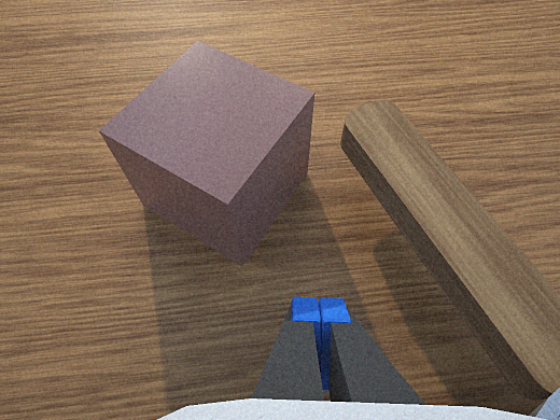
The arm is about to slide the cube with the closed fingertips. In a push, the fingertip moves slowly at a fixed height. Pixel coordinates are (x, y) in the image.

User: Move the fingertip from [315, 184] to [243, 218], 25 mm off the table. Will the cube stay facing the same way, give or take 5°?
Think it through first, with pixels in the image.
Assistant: In the image, it goes mostly left.
The center of mass is at [220, 155].
The push's line passes below the center of mass.
Pushing left, below the center of mass, turns it clockwise.
Answer: No.
